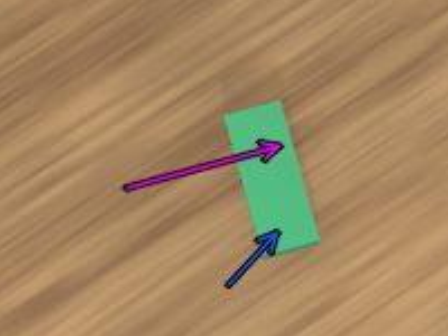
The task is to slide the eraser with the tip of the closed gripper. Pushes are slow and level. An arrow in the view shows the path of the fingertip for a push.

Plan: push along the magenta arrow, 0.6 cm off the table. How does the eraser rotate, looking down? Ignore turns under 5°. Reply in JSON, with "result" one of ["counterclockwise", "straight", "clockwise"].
{"result": "clockwise"}
